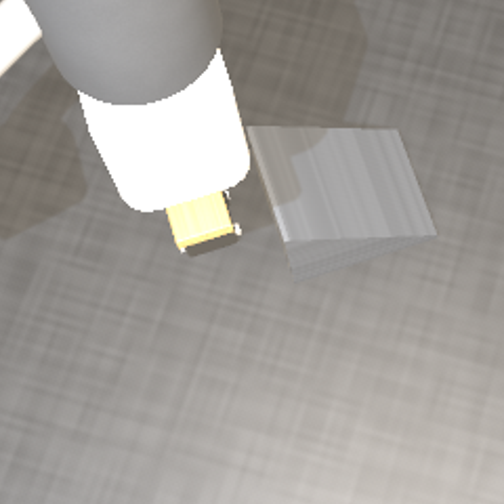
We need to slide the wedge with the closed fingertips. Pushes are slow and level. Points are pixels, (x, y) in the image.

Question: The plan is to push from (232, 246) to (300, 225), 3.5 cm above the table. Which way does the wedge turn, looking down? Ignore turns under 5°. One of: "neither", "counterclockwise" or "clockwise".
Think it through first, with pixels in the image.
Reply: In the image, it goes mostly right.
The center of mass is at (324, 197). Projected to the push's height, it's at (320, 177).
The push's line passes below the center of mass.
Pushing right, below the center of mass, turns it counterclockwise.
Answer: counterclockwise
